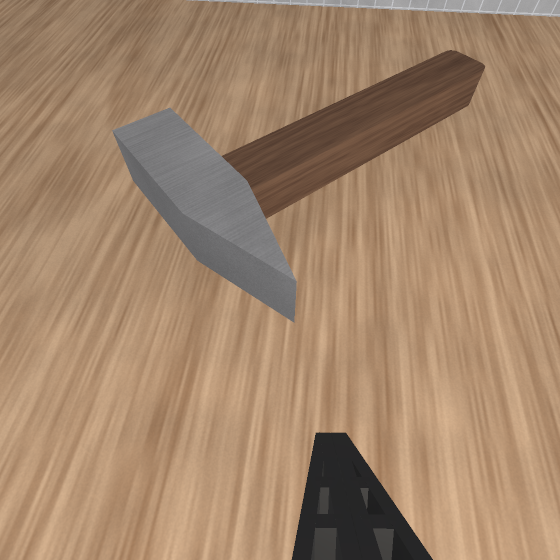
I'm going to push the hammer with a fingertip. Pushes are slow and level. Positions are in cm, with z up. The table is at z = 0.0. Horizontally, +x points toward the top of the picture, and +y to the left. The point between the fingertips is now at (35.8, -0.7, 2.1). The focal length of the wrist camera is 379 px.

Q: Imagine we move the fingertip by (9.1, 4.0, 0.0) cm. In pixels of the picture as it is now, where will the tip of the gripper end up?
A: (223, 216)

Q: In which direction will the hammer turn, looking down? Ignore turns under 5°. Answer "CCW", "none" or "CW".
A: CCW

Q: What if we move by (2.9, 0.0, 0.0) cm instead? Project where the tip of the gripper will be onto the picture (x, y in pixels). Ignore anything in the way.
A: (324, 348)

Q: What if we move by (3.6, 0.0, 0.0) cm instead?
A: (323, 329)

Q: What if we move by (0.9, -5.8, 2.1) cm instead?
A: (553, 385)

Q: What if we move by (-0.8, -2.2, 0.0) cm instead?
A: (410, 469)

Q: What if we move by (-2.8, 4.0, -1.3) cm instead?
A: (195, 554)
